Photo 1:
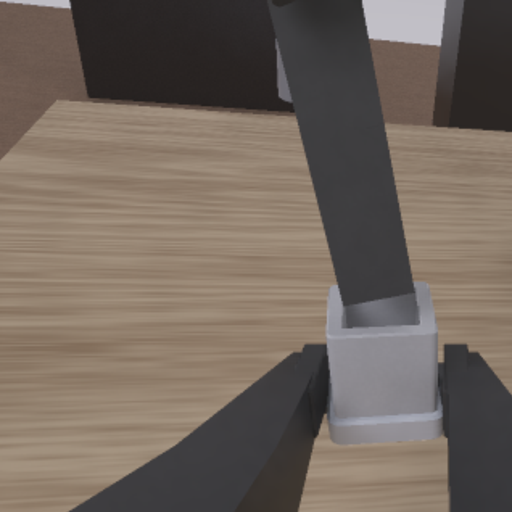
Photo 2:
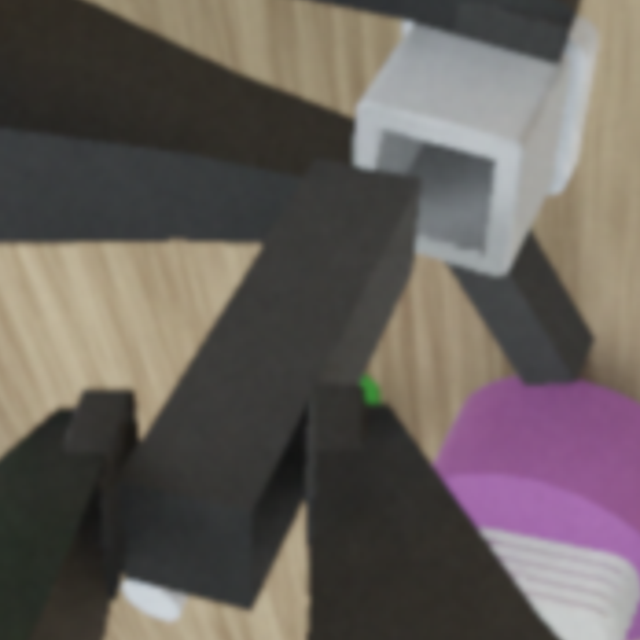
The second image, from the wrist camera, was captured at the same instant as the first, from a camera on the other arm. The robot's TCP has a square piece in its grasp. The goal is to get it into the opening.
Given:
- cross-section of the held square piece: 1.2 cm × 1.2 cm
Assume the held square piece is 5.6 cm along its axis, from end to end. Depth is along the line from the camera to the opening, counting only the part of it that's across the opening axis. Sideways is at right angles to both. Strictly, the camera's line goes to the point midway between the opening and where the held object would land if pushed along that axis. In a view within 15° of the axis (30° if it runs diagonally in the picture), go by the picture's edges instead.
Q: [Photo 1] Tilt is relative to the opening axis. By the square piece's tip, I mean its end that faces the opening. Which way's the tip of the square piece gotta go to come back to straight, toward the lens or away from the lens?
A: Away
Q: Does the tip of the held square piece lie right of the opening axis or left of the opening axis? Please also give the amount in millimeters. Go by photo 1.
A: 0 mm
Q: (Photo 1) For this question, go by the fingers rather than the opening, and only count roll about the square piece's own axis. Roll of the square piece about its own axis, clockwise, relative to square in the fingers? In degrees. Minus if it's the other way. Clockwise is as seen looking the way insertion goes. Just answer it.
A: 3
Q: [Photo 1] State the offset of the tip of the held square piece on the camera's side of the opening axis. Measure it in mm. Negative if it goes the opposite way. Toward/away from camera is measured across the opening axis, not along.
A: 5
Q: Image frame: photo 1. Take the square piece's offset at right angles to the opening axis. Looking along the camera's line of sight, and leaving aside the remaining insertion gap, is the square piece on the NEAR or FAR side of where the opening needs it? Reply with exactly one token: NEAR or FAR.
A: NEAR
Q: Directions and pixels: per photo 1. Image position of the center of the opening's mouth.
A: (380, 306)
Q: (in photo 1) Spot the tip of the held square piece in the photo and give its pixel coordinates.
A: (377, 286)
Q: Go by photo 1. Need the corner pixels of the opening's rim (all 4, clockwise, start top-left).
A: (343, 290), (414, 287), (420, 323), (342, 327)
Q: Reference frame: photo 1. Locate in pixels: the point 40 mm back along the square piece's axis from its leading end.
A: (320, 22)
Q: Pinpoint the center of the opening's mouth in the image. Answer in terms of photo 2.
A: (432, 193)
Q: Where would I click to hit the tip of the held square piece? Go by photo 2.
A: (365, 215)
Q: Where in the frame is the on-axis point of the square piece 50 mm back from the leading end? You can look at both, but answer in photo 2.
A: (209, 503)
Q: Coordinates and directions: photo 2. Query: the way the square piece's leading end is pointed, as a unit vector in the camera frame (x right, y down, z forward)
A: [0.30, -0.64, 0.71]
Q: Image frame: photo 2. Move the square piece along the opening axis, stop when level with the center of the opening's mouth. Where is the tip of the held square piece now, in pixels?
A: (389, 177)
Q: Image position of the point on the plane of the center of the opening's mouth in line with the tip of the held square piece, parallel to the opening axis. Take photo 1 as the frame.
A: (379, 321)
